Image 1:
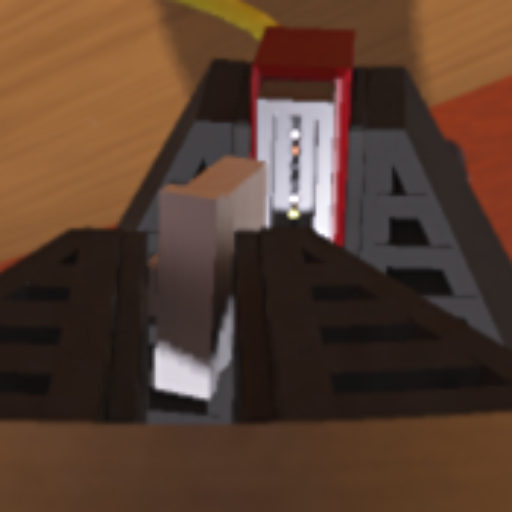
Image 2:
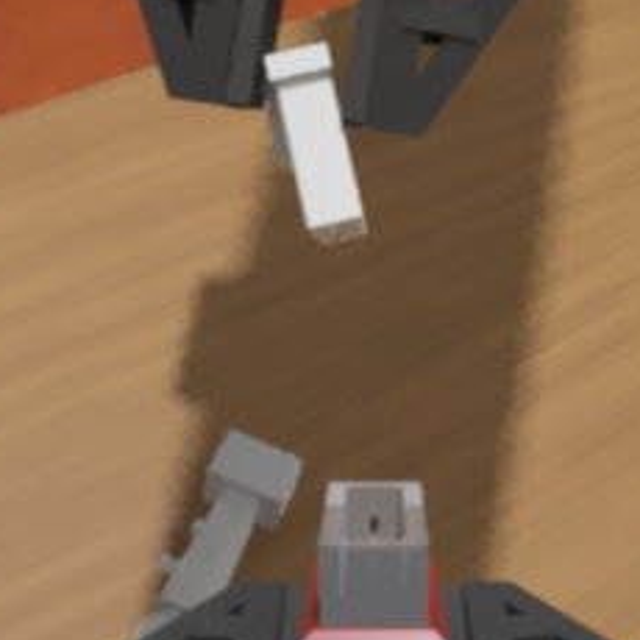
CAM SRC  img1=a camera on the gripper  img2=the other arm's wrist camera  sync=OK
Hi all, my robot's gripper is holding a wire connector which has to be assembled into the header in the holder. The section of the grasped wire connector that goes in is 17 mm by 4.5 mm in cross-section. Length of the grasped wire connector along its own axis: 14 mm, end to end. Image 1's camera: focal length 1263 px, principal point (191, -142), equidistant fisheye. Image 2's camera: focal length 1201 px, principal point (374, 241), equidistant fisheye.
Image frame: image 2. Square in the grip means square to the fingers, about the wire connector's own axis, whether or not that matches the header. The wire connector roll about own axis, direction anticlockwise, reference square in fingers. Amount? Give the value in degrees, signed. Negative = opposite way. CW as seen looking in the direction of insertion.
-2
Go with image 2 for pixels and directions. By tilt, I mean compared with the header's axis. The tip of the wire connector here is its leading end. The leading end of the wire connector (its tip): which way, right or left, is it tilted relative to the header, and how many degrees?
Right, 13°
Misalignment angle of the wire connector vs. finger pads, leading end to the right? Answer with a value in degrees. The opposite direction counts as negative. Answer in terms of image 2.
22
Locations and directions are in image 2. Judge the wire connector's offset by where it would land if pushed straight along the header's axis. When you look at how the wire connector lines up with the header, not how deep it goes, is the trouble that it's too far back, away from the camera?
Yes
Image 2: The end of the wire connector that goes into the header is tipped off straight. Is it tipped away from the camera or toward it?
toward
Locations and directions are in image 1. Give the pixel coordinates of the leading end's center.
(242, 242)
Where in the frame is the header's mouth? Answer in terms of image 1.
(293, 188)
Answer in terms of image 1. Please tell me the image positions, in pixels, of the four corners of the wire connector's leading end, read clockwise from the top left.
(223, 154), (269, 160), (261, 327), (217, 319)
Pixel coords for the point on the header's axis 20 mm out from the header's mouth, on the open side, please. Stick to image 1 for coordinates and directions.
(276, 270)
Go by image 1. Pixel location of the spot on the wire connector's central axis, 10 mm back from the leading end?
(204, 279)
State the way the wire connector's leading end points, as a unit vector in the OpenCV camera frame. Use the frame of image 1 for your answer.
[0.37, -0.05, 0.93]
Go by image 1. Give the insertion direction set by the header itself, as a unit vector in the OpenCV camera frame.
[0.16, -0.16, 0.97]
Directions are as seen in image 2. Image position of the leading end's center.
(339, 233)
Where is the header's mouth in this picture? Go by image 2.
(374, 510)
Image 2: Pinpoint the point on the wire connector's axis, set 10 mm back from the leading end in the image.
(314, 122)
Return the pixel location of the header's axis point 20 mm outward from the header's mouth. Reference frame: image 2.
(374, 274)
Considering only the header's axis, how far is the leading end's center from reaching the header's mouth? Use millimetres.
23.3 mm
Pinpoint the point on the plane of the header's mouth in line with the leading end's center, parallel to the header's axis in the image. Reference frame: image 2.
(340, 497)
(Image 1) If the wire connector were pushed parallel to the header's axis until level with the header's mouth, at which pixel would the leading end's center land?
(267, 150)
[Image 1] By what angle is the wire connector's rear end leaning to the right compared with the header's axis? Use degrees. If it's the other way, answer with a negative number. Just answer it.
-14
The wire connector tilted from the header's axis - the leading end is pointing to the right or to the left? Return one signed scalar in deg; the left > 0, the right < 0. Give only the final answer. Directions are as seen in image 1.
-14
